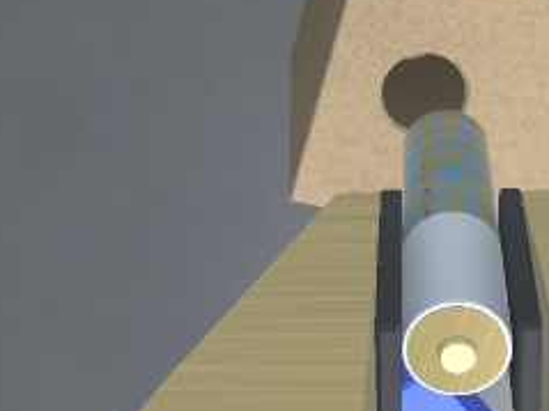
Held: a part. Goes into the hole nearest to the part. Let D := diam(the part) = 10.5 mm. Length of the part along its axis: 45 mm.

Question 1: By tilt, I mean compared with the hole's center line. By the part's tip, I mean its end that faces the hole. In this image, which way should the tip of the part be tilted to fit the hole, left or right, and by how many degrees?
Left, 4 degrees

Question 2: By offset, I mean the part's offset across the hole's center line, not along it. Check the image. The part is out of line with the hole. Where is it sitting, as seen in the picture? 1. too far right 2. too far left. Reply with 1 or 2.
1

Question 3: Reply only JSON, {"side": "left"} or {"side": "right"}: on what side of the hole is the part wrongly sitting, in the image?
{"side": "right"}

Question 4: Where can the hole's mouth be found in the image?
[424, 94]

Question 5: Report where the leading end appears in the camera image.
[445, 147]

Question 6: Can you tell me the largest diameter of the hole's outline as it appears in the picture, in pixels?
85 px

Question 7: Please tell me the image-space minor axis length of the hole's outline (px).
77 px

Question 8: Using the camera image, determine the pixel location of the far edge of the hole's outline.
[432, 131]

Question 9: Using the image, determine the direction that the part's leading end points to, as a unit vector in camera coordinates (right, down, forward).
[-0.01, -0.35, 0.94]

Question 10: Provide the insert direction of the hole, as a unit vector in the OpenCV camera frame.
[-0.09, -0.34, 0.94]

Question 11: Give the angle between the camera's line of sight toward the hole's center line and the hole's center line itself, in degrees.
23°

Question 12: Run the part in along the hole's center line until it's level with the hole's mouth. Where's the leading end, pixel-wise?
[433, 94]

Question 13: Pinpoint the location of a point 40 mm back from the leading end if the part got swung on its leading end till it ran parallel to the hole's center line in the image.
[487, 323]
